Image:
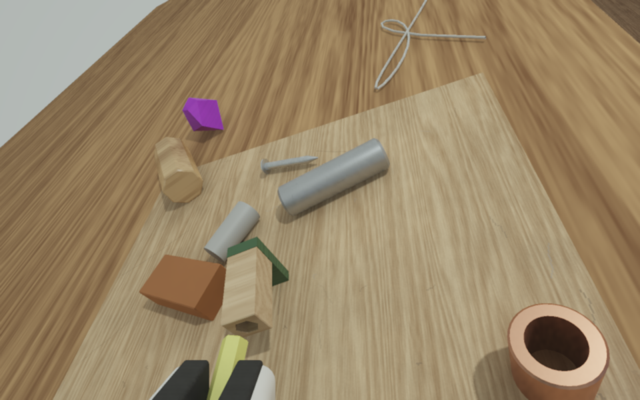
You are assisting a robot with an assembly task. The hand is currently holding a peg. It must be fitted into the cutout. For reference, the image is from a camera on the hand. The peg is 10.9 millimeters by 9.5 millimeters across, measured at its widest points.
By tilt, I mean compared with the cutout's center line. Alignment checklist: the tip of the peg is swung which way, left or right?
right
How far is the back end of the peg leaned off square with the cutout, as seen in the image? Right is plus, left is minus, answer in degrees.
-10°
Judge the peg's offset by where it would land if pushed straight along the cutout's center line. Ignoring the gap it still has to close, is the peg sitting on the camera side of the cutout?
Yes
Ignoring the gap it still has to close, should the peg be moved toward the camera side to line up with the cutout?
No
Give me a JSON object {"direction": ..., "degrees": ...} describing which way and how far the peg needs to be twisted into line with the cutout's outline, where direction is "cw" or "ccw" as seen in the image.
{"direction": "ccw", "degrees": 24}
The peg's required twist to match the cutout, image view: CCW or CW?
CCW
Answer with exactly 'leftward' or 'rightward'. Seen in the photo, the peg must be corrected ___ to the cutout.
rightward
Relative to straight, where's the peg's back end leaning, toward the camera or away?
It's leaning away from the camera.
